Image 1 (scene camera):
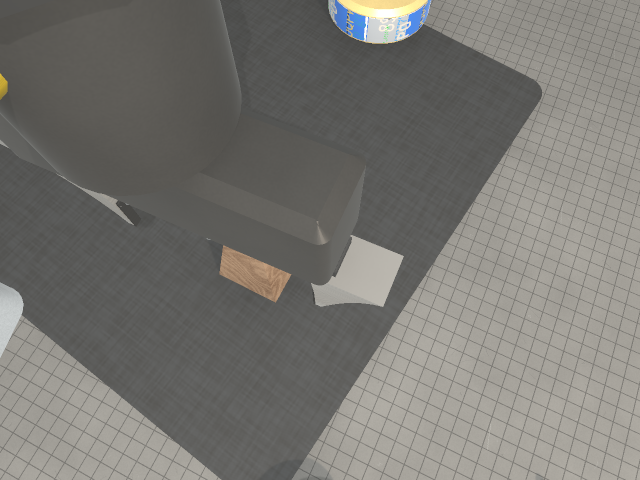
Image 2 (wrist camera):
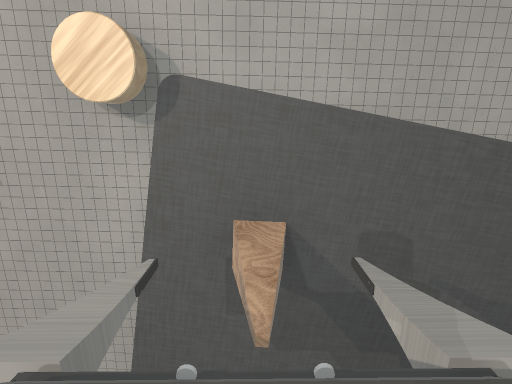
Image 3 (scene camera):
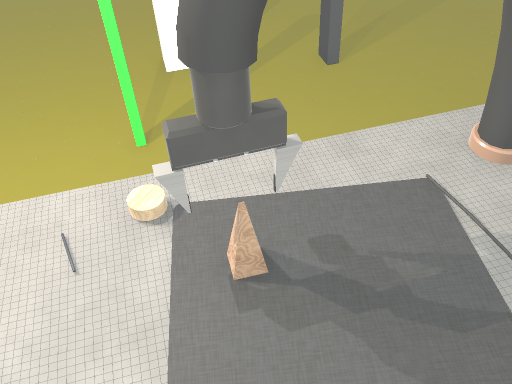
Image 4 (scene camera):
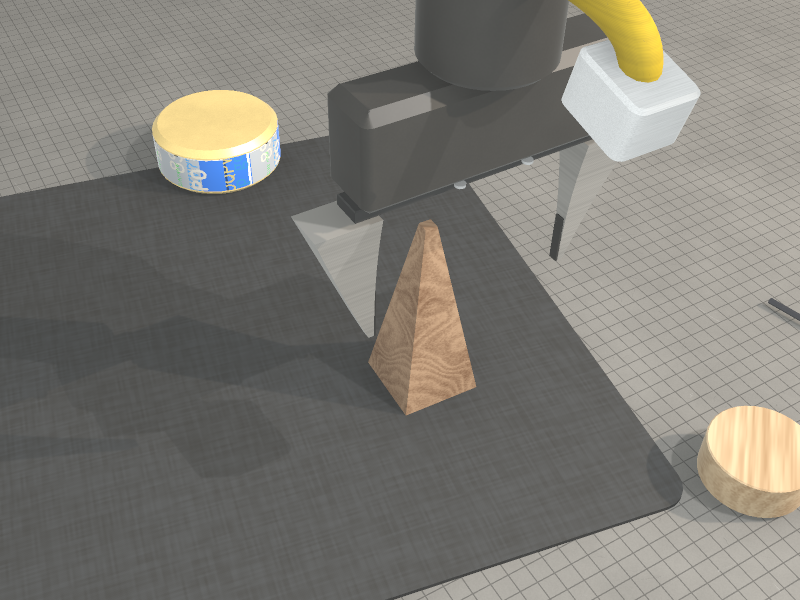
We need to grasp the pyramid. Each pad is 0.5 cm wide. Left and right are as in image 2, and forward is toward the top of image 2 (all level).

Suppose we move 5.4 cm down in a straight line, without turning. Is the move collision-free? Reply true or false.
true
